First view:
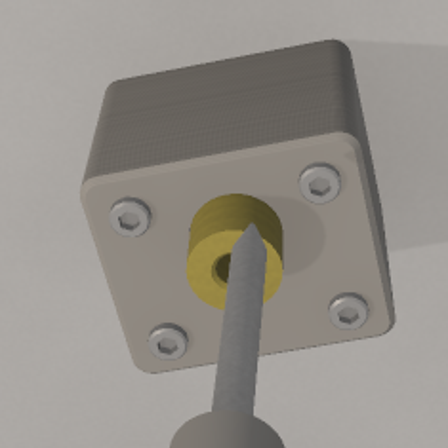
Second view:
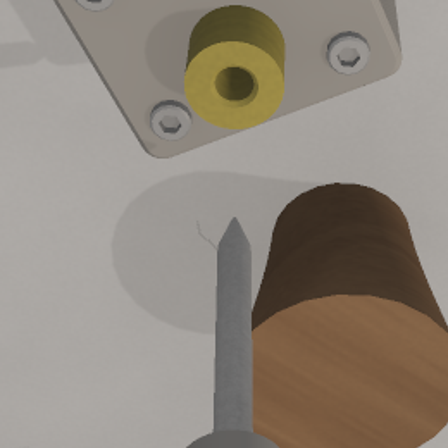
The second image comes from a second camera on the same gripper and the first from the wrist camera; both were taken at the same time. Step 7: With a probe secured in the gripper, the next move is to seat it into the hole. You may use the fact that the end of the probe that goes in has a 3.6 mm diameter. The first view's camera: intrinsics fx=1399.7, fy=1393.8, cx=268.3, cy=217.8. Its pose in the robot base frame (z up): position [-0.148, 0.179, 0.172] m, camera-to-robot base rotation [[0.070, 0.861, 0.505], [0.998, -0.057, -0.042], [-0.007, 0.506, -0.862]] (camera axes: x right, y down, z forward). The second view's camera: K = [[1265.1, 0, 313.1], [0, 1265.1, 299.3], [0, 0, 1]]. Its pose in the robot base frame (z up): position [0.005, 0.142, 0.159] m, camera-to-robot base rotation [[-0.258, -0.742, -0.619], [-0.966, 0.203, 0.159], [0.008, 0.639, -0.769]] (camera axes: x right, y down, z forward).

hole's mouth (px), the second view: (234,86)
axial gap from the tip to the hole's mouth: 8.8 mm
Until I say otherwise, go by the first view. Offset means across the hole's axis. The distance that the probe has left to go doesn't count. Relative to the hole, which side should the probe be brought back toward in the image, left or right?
Left
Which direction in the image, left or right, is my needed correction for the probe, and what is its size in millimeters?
Left, 1.7 mm
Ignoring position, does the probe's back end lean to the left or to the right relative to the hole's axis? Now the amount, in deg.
2° left
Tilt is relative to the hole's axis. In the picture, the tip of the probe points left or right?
right
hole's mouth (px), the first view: (234,271)
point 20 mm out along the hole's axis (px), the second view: (225,189)
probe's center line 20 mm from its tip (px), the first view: (240,334)
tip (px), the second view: (234,219)
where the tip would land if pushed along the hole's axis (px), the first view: (253,184)
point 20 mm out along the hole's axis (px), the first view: (228,376)
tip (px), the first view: (252,225)
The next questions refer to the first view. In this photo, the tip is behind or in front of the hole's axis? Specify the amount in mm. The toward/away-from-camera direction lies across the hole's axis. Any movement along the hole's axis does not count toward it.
11.6 mm in front
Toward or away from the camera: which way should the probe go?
Away from the camera
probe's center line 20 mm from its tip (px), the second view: (233,337)
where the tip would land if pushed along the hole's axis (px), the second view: (237,174)
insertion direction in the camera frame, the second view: [-0.01, -0.64, 0.77]
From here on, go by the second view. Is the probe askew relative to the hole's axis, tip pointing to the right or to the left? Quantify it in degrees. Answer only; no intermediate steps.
2° left
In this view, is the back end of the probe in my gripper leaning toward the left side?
No
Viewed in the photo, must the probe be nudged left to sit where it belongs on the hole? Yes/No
Yes
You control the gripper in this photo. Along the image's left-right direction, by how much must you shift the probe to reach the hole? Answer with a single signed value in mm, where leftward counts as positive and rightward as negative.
+1.1 mm
